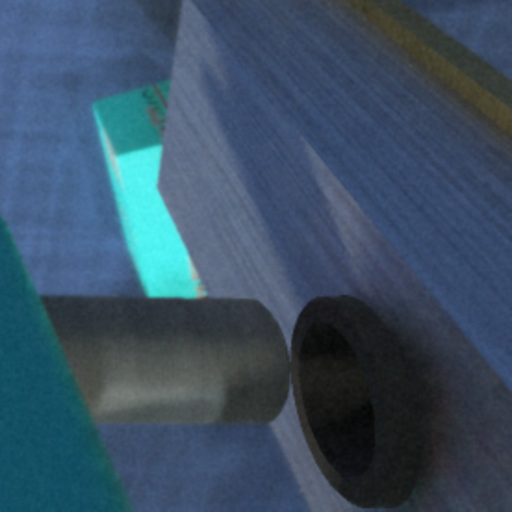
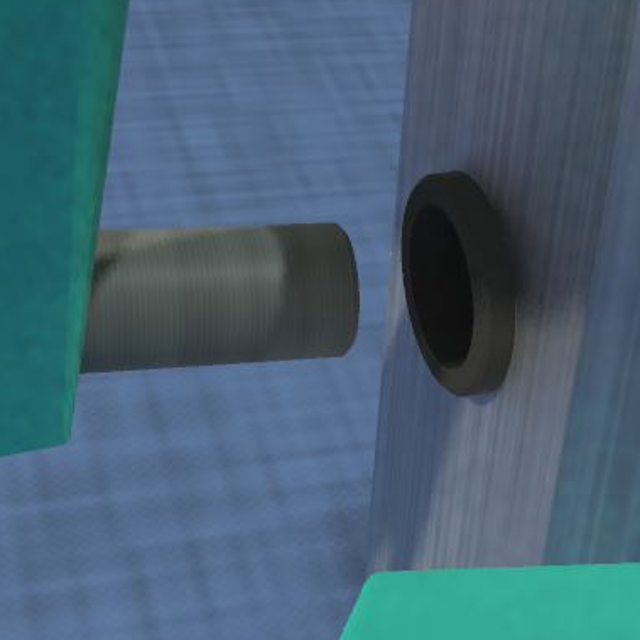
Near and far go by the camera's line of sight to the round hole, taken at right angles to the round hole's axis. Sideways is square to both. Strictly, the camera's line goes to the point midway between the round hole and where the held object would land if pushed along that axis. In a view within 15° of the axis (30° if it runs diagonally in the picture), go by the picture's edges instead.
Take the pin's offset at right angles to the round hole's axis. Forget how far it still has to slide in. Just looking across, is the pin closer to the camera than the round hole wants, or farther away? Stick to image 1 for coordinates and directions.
closer

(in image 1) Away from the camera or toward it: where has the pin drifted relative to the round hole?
Toward it

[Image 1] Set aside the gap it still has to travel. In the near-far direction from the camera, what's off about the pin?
It's too near the camera.

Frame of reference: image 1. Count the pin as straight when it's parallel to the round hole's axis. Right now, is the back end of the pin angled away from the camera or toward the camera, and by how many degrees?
Toward the camera, 6.0 degrees

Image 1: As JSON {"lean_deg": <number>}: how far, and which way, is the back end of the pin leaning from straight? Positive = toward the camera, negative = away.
{"lean_deg": 6.0}

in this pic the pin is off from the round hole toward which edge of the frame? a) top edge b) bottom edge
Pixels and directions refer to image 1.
a

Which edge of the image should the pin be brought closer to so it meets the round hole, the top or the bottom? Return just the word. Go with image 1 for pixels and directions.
bottom

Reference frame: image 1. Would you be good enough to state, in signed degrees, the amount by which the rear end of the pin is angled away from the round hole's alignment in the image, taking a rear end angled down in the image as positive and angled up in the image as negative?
-2.2°
